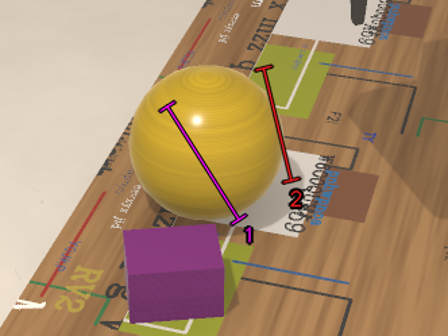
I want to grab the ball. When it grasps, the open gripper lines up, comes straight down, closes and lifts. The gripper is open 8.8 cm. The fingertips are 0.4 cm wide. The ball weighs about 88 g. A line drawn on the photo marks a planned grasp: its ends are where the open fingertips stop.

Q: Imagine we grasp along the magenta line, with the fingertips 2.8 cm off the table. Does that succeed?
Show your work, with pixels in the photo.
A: Open fingertips: (167, 106) and (238, 219)
Way in: clear.
The fingers overlap it by 3.7 cm from their tips.
Width at the pads: 6.4 cm
Once gripped, the pads press on it about 10° from head-on.
Weight: about 88 g
Center of mass: (206, 142), 0.5 cm horizontally from the middle of where it's gripped
The pads can hold that.
Answer: Yes.
